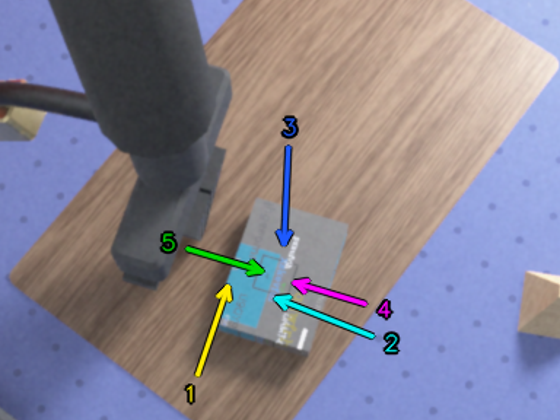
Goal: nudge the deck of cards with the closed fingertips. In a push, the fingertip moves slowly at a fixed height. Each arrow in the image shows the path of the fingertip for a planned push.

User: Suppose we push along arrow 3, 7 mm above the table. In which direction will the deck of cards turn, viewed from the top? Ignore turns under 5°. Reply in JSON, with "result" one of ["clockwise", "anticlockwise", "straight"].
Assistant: {"result": "straight"}
